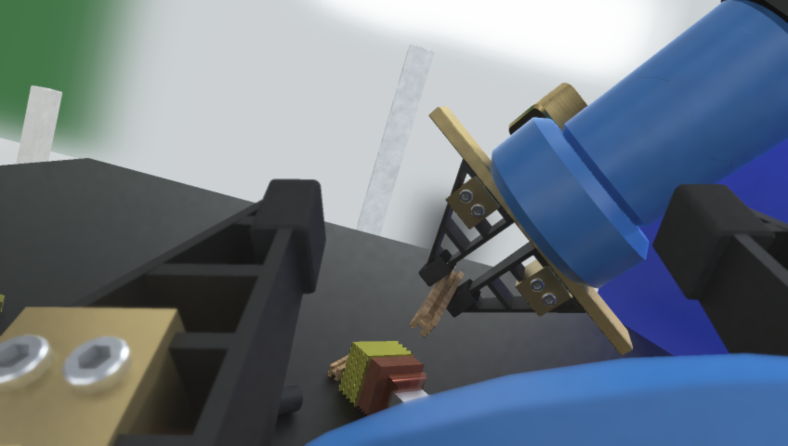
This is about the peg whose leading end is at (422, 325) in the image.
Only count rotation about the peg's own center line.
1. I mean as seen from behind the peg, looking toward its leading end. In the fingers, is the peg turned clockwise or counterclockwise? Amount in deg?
12 deg clockwise

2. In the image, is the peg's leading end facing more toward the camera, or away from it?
toward

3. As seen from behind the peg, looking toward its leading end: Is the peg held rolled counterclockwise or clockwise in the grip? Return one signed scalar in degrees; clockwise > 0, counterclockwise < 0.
+12

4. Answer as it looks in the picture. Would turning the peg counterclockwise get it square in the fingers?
no
